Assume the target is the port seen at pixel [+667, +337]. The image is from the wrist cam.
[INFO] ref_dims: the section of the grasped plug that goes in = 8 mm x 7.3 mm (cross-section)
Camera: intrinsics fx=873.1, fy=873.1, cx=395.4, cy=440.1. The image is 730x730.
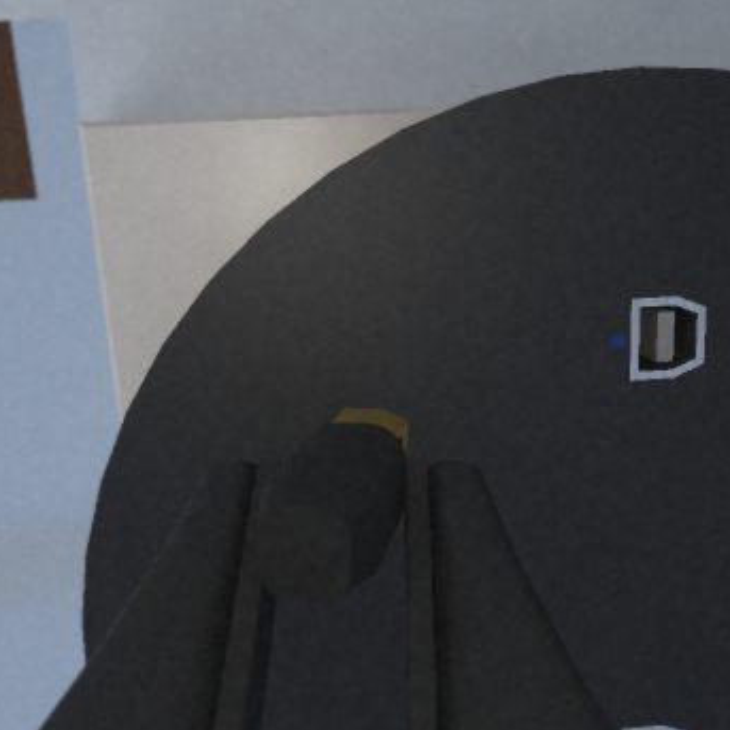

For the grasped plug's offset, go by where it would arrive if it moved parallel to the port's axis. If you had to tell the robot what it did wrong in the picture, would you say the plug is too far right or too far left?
I'd say it's too far left.
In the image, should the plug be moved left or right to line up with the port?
Right
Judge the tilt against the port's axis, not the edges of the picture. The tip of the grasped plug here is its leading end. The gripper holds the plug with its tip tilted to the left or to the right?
The tip is tilted to the right.
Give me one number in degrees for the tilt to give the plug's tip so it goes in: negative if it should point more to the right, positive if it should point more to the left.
+15°
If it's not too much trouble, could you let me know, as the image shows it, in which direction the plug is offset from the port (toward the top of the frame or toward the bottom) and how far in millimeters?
Toward the bottom of the frame, 10 mm
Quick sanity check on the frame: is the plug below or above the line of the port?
Below
